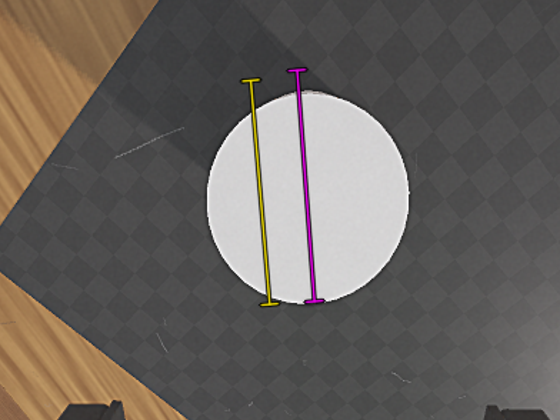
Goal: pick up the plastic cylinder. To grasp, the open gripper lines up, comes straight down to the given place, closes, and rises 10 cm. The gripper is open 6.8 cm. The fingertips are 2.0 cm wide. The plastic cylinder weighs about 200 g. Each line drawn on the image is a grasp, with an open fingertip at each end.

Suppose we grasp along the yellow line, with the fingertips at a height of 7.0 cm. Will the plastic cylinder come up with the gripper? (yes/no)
yes
